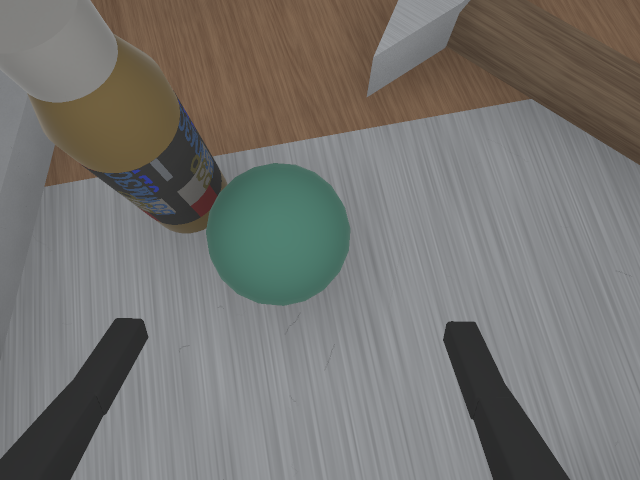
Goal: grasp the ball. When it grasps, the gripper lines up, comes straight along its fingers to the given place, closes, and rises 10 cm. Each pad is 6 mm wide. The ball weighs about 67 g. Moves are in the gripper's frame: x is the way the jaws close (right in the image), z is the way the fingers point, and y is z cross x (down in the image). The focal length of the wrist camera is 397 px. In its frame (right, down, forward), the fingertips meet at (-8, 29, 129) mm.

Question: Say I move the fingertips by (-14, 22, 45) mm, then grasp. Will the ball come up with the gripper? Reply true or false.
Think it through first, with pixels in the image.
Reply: Open fingertips: (165, 295) and (379, 297)
Their height above the table: 12 mm
Way in: clear.
The fingers overlap it by 10 mm from their tips.
They only catch its edge, so the first finger pushes it aside.
Answer: false
